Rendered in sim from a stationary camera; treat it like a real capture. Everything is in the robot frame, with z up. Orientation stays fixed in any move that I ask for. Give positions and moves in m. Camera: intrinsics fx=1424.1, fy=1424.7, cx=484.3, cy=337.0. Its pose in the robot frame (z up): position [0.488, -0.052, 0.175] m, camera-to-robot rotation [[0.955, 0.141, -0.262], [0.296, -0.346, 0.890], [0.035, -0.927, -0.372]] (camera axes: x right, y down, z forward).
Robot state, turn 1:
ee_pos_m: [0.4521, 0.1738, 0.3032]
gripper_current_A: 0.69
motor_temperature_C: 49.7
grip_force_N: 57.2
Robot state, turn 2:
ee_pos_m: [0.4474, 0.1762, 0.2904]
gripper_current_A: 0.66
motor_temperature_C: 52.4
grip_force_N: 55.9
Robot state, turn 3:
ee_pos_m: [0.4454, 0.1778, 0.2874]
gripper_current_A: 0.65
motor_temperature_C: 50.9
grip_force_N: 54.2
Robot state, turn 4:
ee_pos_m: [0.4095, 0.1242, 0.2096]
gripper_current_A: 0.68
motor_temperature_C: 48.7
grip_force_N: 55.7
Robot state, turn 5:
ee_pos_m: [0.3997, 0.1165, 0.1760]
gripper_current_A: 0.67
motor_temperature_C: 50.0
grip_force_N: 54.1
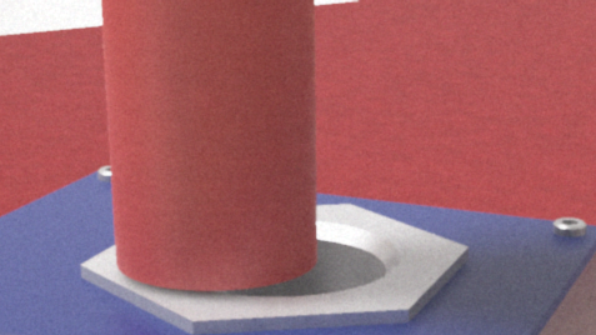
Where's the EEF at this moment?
[0.3997, 0.1165, 0.1760]
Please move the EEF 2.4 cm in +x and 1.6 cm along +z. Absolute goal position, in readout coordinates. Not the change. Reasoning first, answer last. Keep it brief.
Now at [0.3997, 0.1165, 0.1760]
Move by [0.0240, 0.0000, 0.0160]
x: 0.3997 + 0.0240 = 0.4237
y: 0.1165 + 0.0000 = 0.1165
z: 0.1760 + 0.0160 = 0.1920
So: [0.4237, 0.1165, 0.1920]
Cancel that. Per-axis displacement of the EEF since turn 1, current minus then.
[-0.0524, -0.0573, -0.1272]
